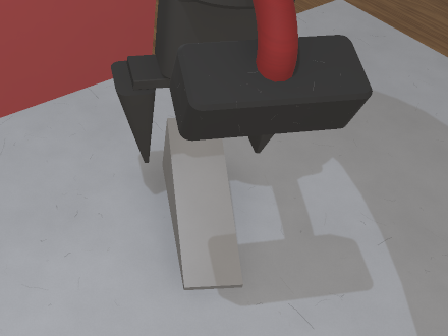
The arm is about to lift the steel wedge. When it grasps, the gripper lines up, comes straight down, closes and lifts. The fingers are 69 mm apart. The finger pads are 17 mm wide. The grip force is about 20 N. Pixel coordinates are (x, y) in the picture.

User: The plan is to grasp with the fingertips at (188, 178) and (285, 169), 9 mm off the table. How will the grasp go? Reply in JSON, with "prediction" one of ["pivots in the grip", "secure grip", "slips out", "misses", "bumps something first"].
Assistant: {"prediction": "bumps something first"}
